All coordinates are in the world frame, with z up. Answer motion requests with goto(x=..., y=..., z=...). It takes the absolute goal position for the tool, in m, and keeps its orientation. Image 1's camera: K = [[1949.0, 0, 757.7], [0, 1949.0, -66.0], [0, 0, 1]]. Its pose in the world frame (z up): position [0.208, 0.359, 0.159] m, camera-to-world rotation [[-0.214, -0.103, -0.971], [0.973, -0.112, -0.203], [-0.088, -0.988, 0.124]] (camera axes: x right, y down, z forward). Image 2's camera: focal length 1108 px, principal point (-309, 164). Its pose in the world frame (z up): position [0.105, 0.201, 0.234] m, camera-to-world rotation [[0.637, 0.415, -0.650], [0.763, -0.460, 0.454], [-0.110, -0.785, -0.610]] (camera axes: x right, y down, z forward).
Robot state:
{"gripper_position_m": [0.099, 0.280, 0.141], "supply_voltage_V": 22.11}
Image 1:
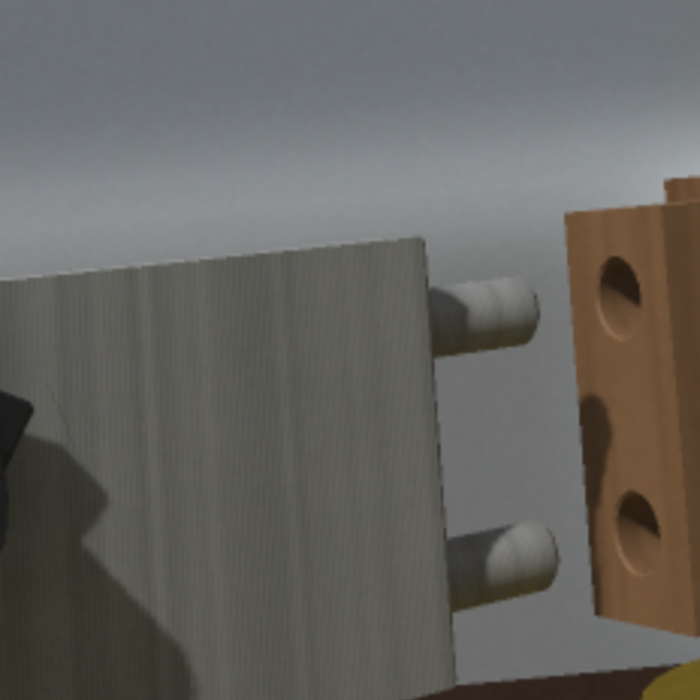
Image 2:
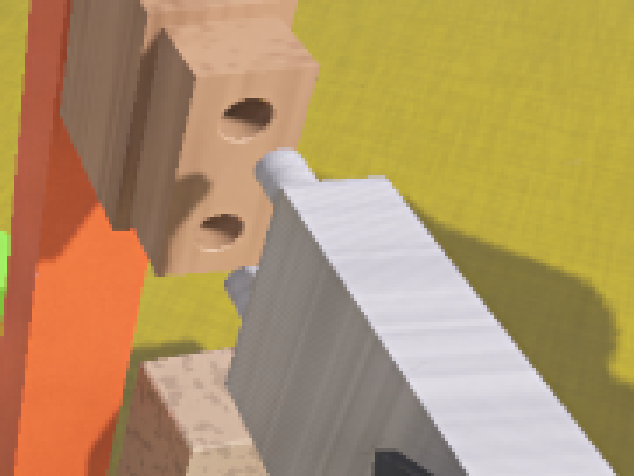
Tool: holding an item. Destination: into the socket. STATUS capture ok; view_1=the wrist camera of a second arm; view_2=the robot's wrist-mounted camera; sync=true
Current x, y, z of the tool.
[0.099, 0.280, 0.141]
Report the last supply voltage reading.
22.11 V
